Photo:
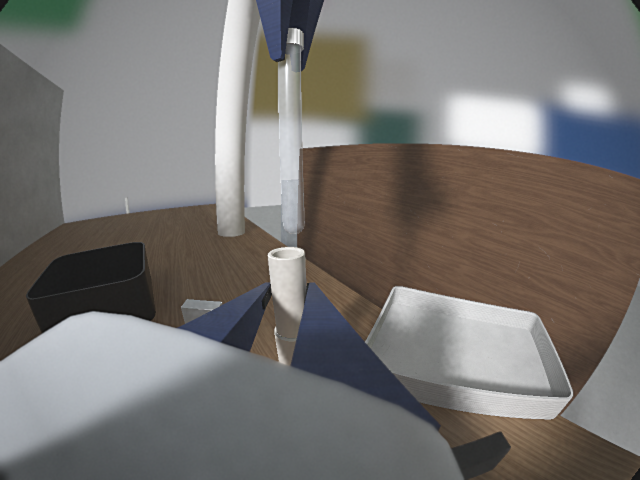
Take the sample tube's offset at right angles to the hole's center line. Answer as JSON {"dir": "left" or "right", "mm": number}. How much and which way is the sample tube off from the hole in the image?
{"dir": "right", "mm": 5}

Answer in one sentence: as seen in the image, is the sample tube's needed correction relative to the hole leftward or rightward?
Its needed correction is leftward.
